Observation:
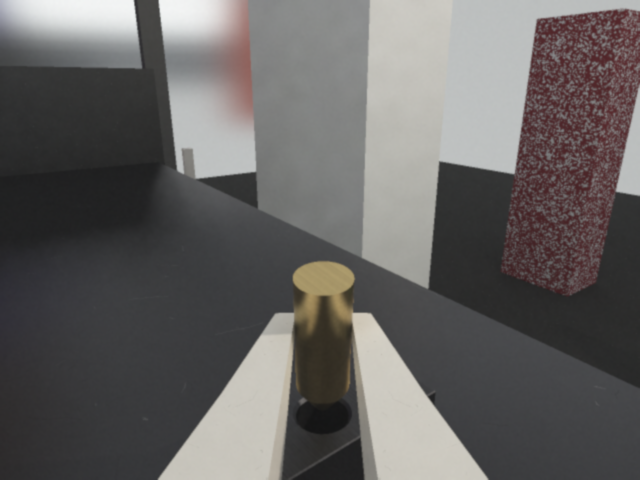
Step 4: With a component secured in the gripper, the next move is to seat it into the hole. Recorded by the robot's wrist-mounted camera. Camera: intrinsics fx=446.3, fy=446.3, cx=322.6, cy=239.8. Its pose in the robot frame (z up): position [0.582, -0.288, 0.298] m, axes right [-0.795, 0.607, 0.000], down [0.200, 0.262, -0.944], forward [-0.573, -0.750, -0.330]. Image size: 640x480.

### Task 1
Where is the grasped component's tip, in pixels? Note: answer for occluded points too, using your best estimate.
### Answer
(322, 404)
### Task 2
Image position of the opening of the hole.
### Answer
(322, 412)
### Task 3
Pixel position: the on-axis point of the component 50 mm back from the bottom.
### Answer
(323, 298)
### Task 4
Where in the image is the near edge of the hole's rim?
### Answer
(322, 431)
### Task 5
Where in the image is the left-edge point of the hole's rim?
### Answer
(295, 412)
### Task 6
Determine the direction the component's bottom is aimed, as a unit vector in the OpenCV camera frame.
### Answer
[-0.01, 0.88, 0.48]
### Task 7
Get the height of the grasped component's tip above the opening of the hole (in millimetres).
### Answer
2 mm
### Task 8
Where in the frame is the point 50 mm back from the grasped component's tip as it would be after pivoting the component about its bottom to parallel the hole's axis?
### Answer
(322, 285)
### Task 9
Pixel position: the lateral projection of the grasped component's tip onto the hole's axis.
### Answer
(322, 407)
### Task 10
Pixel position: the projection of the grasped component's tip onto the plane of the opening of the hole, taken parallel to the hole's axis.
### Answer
(322, 409)
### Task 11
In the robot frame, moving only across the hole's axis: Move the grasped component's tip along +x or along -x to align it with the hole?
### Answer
+x
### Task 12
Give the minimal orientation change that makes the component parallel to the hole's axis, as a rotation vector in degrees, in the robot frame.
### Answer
[8, -6, 0]
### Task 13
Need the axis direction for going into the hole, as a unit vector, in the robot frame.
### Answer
[0.00, 0.00, -1.00]
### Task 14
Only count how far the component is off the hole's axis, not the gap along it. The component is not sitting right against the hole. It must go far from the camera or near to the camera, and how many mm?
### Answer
Near to the camera, by 1 mm.
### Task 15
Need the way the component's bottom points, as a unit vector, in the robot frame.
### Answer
[-0.10, -0.14, -0.99]
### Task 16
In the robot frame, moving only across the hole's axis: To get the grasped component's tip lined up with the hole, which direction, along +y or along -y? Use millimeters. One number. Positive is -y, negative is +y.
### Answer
-1
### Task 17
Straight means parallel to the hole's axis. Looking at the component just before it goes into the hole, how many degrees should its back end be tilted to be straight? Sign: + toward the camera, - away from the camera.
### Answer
-10°
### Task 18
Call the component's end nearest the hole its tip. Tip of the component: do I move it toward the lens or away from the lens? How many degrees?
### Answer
Toward the lens, 10°
